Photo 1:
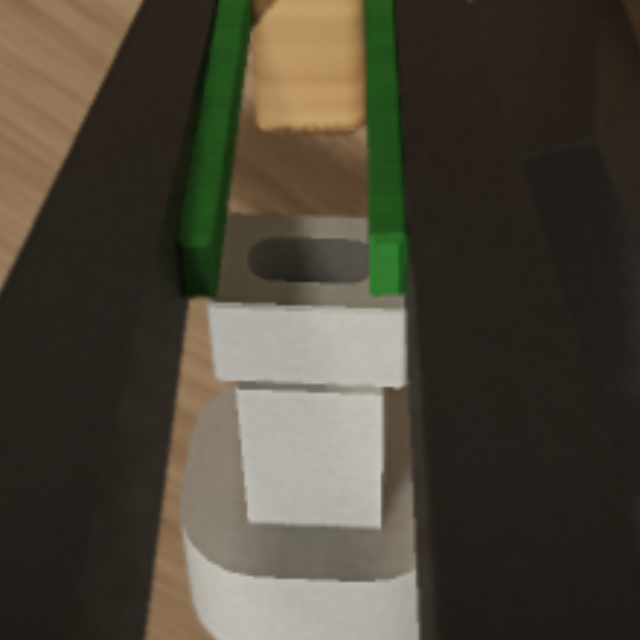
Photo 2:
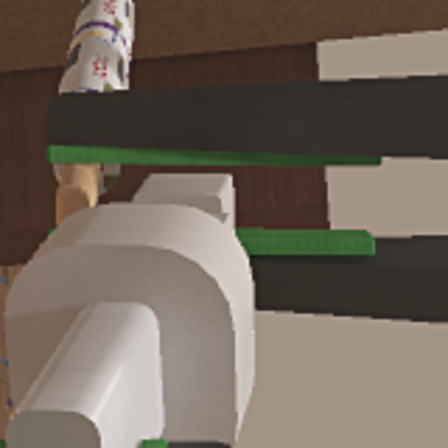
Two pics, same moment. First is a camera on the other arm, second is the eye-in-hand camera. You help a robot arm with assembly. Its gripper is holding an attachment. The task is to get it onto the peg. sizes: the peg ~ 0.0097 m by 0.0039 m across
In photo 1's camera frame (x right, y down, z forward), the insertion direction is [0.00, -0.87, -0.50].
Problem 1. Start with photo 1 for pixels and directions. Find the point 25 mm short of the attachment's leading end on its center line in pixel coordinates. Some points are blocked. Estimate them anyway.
(319, 444)
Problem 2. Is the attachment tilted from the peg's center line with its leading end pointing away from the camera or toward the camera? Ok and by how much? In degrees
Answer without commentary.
10 degrees toward
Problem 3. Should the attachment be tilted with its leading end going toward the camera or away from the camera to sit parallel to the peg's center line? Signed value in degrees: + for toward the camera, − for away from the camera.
-10
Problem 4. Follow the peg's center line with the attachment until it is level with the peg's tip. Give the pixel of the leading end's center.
(311, 230)
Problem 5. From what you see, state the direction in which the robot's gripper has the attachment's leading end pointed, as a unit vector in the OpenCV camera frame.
[0.01, -0.76, -0.65]
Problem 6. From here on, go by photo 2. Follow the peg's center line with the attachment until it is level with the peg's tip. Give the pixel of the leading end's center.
(192, 231)
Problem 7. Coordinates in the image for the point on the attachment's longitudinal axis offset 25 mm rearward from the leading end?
(155, 309)
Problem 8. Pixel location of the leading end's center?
(193, 239)
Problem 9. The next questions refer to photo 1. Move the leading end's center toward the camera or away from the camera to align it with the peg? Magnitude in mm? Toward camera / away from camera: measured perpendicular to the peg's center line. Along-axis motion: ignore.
14 mm away
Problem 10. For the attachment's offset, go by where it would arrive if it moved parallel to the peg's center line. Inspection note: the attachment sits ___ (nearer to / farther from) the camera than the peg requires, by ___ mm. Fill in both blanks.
Nearer to, 14 mm
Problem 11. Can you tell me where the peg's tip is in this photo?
(312, 128)
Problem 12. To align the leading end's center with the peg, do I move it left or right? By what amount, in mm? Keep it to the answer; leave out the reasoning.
0 mm
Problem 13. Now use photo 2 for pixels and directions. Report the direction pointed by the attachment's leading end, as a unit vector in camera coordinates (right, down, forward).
[0.12, -0.44, 0.89]
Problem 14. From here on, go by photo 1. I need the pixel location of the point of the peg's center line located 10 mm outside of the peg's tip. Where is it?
(315, 220)
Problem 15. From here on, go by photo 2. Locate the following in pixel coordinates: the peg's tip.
(72, 226)
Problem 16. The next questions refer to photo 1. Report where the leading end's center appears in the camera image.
(312, 259)
